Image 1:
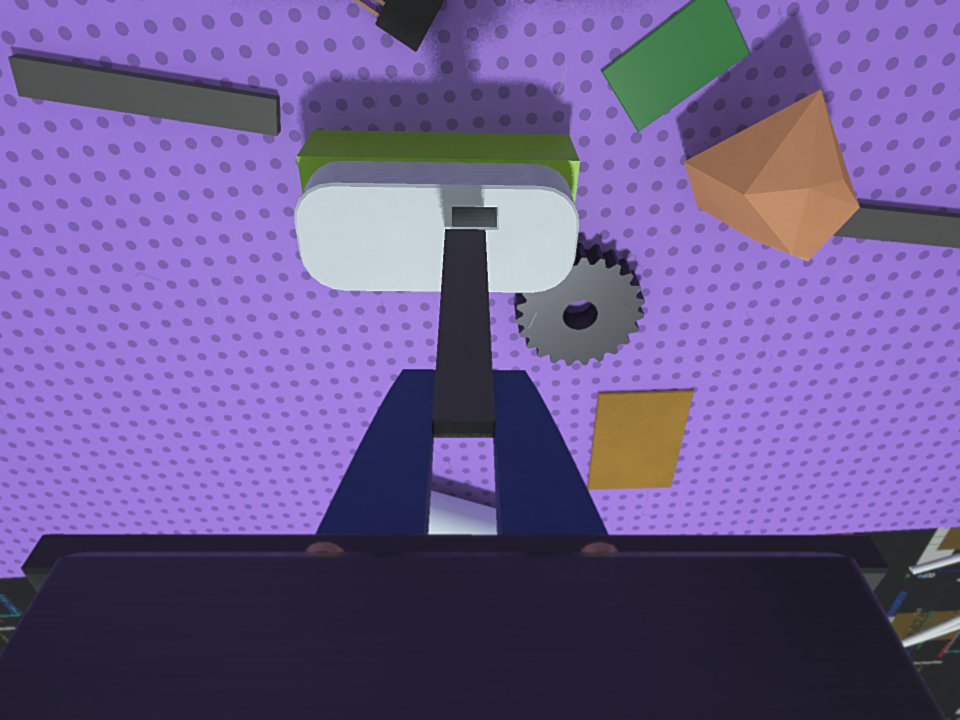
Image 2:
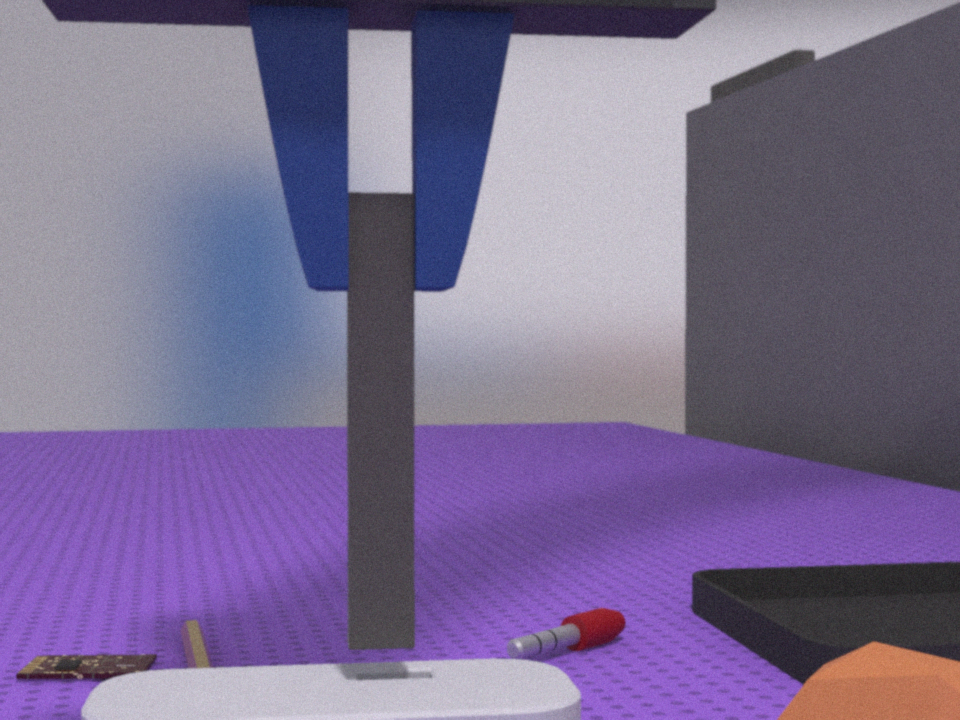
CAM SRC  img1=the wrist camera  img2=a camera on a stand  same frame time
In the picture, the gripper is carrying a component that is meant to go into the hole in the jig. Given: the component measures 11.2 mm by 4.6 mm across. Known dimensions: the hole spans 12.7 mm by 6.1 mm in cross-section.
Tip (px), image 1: (465, 236)
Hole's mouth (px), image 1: (474, 217)
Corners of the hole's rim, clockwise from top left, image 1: (452, 207), (497, 207), (496, 228), (452, 227)
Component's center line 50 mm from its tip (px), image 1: (464, 341)
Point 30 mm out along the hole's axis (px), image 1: (475, 270)
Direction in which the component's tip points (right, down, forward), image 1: [-0.02, -0.61, 0.79]
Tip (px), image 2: (381, 646)
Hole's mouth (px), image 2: (395, 673)
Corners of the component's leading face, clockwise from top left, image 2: (347, 644), (412, 642), (414, 648), (348, 650)
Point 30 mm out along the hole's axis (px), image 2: (394, 501)
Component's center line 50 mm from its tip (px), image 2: (380, 353)
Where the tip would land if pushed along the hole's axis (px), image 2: (381, 678)
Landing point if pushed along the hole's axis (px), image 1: (465, 227)

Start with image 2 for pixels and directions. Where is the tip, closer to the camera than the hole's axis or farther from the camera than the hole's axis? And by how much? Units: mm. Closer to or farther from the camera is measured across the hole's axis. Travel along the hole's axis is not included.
Closer, 3 mm

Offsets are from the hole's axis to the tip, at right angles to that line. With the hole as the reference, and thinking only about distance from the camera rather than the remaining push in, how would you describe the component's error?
Closer to the camera than the target

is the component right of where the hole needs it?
no

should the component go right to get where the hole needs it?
yes

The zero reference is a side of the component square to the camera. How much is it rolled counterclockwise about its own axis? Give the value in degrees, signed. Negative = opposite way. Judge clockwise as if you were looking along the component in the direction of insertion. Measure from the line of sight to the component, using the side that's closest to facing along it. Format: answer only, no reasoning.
4

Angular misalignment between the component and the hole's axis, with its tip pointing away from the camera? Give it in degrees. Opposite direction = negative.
0
